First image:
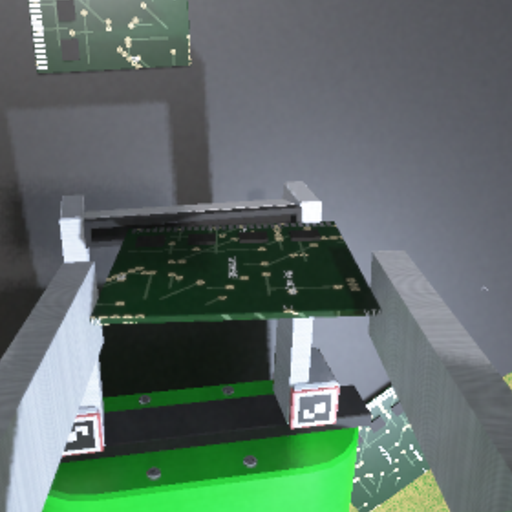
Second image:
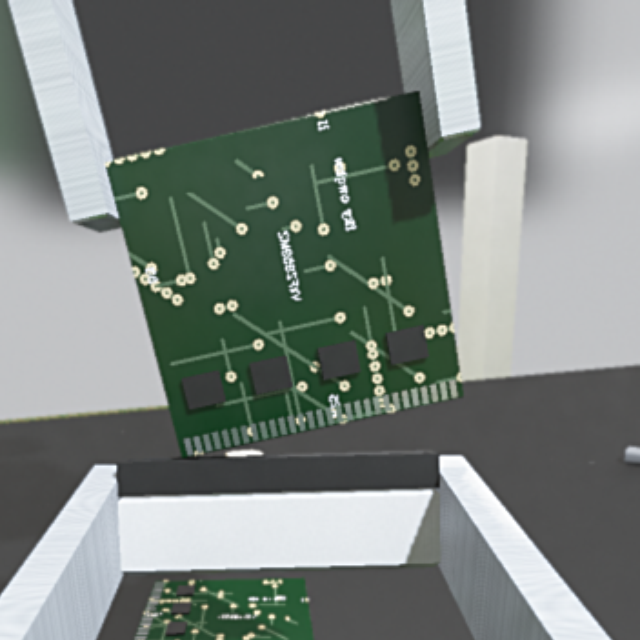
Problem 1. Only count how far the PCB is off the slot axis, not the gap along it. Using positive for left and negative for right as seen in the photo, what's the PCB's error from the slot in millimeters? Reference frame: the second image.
-9 mm
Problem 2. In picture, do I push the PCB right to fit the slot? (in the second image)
No
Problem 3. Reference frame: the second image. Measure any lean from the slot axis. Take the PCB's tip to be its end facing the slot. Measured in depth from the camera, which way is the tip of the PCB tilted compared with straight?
Away from the camera
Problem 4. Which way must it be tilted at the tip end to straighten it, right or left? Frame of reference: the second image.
left
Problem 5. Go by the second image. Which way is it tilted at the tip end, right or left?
right
